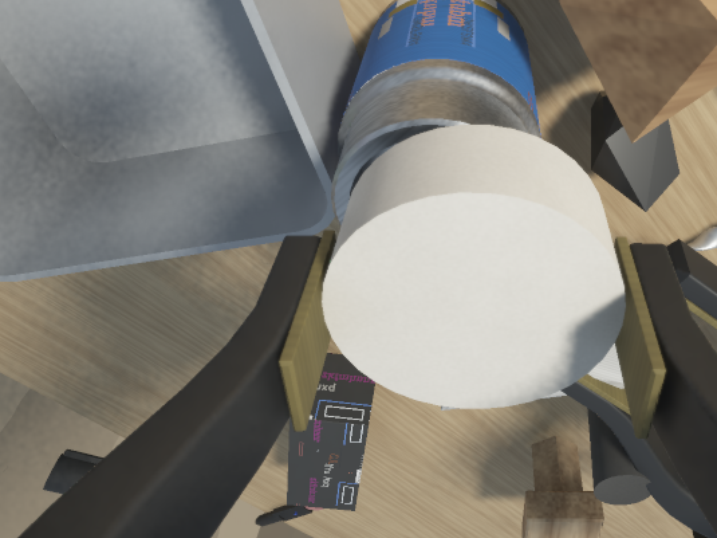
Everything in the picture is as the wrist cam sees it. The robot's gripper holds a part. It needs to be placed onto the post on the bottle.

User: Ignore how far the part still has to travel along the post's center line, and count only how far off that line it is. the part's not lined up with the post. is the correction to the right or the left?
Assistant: to the left
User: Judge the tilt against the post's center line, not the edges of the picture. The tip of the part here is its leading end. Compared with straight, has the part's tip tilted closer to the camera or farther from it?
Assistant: Farther from the camera.
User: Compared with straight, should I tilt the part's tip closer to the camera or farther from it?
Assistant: Closer to the camera.
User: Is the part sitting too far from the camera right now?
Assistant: No
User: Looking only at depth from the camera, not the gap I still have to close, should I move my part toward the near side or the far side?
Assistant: Toward the far side.
